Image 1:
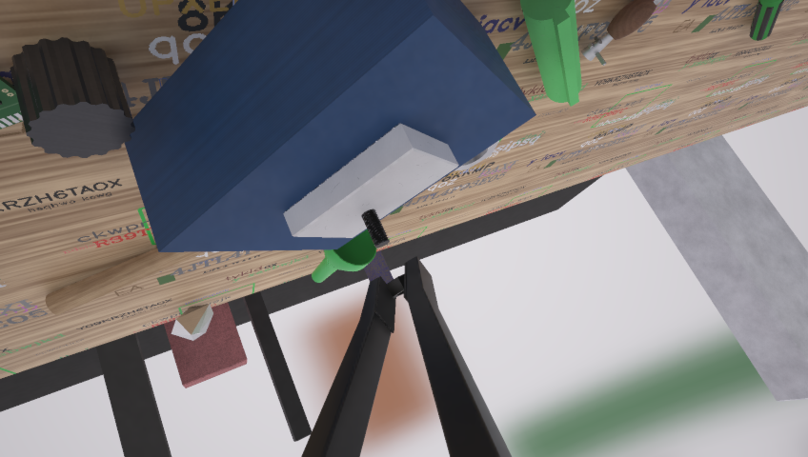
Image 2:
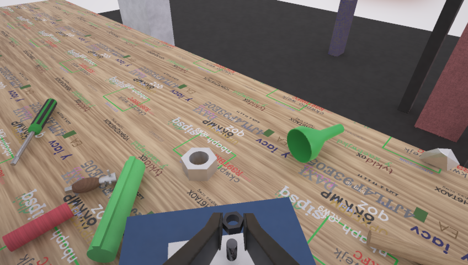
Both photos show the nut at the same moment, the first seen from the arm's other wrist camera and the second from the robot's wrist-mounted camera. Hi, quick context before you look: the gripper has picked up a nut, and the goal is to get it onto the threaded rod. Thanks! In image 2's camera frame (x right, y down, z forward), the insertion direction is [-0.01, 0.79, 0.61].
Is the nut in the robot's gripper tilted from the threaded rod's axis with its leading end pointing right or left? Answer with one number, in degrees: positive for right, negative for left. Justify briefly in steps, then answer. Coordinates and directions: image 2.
Leading end at (233, 226)
10 mm back along its center line: (232, 213)
If it were straight, that would be at (233, 214)
The difference has a component of 1.1 px left
At about 2.08 px/mm, that's 1.1 / 2.08 = 0.5 mm
Its back end leans asin(0.5 / 10) = 3° that way, so its leading end points right
=> 3

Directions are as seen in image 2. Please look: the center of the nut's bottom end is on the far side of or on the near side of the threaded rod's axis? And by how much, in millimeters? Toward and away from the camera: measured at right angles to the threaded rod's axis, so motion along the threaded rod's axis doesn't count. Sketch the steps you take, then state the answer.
Image 2: leading end at (233, 226), threaded rod at (231, 243)
Image 1: leading end at (398, 278), threaded rod at (382, 244)
Let g be the gap along the axis, d the offset away from image 2's camera, and s the offset to the right in image 2
s ≈ 0.6 mm
In image 2 it looks 7.9 mm out along the axis: 0.5 g + 0.86 d = 7.9
In image 1 it looks 13.6 mm out along the axis: 0.97 g + 0.24 d + 0.08 s = 13.6
Solving: g = 13.7 mm, d = 1.2 mm
=> 1.2 mm to the far side
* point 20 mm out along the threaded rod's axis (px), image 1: (405, 293)
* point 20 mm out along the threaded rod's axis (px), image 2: (232, 220)
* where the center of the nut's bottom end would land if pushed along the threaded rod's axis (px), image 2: (232, 241)
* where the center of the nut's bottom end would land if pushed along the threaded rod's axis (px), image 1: (382, 245)

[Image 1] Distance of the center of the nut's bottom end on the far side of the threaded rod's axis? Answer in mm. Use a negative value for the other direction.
1.3
